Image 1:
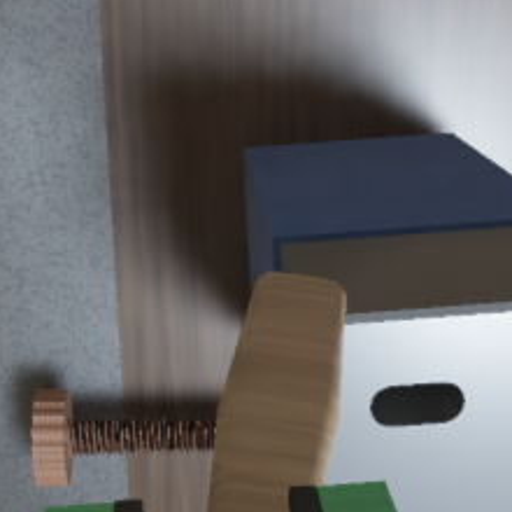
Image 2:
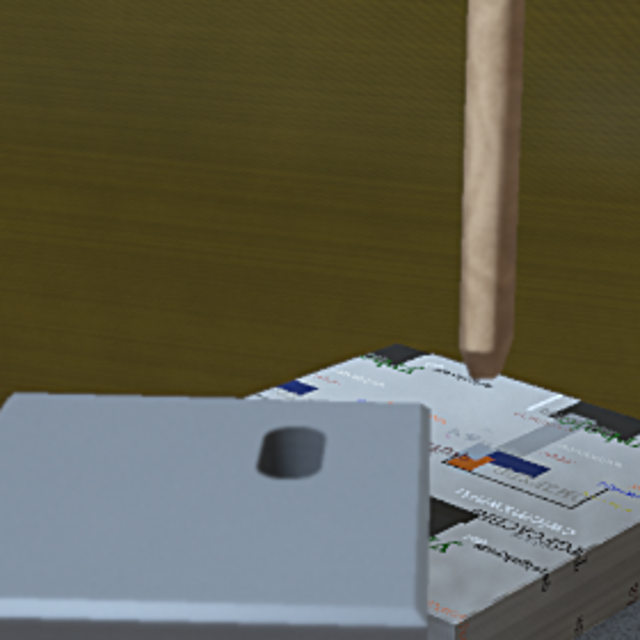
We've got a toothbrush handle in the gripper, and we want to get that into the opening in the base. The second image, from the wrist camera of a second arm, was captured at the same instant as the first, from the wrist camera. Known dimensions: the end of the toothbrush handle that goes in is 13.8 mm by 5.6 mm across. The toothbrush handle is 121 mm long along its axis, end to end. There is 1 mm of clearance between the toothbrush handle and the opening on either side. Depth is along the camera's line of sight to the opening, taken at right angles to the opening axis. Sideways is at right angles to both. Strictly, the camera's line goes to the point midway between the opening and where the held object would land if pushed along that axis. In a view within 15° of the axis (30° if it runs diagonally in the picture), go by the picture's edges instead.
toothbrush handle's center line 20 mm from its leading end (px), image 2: (490, 212)
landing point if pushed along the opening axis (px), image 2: (484, 398)

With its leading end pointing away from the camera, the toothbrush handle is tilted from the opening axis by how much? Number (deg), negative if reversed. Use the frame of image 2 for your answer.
-9

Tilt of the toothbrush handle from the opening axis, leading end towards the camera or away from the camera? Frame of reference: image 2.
towards
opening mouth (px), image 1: (417, 404)
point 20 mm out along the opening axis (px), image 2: (289, 286)
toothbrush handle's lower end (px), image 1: (301, 285)
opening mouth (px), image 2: (292, 452)
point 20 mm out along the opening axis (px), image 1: (446, 458)
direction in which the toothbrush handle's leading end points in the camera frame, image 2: [-0.02, 0.96, 0.28]
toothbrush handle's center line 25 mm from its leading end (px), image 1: (290, 344)

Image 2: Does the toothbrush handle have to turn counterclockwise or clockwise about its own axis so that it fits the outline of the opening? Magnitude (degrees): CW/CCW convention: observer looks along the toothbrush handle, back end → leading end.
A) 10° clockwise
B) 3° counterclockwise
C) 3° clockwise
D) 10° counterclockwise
D
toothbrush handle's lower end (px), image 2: (485, 373)

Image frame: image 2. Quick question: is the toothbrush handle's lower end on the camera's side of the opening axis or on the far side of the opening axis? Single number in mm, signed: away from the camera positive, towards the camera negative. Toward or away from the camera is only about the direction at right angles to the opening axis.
18.3
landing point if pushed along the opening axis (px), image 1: (298, 279)
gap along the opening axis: 3.3 mm
